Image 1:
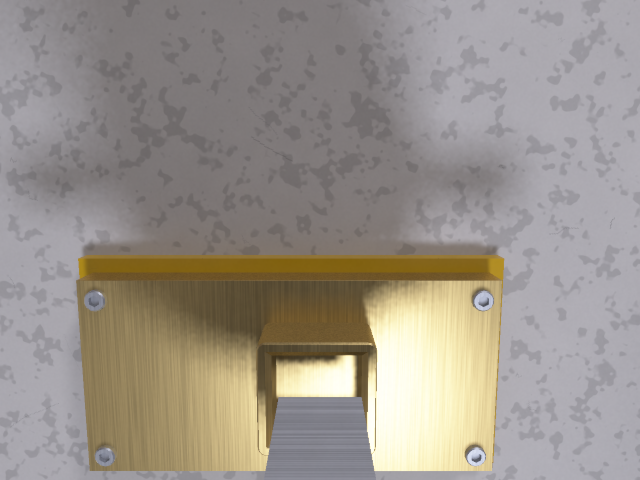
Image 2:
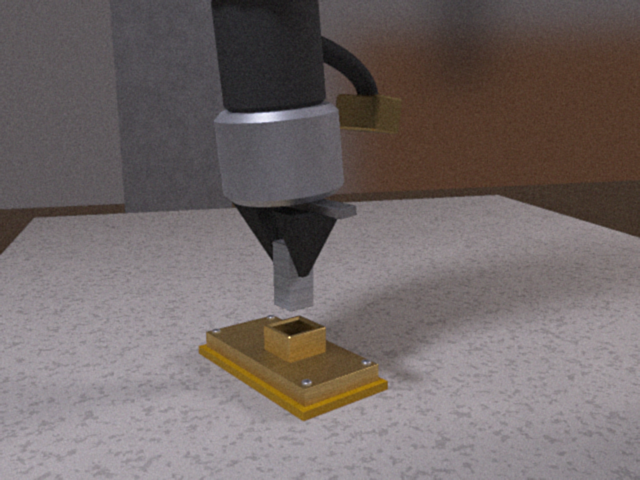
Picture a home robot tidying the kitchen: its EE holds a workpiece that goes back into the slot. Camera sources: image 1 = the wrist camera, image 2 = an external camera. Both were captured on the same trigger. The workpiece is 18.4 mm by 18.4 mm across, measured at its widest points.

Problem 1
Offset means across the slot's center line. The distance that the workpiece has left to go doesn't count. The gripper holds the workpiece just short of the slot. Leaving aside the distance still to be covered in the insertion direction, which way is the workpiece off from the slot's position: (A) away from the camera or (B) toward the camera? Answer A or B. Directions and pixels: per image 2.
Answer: B
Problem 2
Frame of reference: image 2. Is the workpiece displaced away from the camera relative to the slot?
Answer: No
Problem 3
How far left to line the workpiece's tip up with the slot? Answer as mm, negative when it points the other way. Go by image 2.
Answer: 0
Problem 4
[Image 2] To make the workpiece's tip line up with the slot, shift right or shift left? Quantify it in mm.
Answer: 0 mm
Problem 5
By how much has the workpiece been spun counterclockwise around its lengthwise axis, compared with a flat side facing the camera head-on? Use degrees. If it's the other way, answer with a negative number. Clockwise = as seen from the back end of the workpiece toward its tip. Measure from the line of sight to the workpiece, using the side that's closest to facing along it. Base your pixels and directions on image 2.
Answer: +35
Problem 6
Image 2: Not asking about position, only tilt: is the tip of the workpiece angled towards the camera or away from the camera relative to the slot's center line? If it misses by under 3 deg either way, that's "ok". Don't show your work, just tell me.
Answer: ok
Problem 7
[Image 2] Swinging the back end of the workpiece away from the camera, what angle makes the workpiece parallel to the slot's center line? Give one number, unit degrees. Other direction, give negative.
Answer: 0
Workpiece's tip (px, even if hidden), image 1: (320, 434)
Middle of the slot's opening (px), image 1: (316, 400)
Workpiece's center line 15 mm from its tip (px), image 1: (320, 474)
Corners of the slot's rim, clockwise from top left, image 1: (270, 357), (362, 357), (361, 443), (272, 443)
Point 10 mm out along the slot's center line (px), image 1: (316, 420)
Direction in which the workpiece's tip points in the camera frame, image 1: [0.00, -0.15, 0.99]
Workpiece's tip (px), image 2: (293, 305)
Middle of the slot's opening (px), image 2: (294, 325)
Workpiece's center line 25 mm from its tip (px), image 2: (293, 268)
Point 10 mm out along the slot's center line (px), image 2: (294, 311)
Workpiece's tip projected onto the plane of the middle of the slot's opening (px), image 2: (294, 326)
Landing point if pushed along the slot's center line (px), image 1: (320, 404)
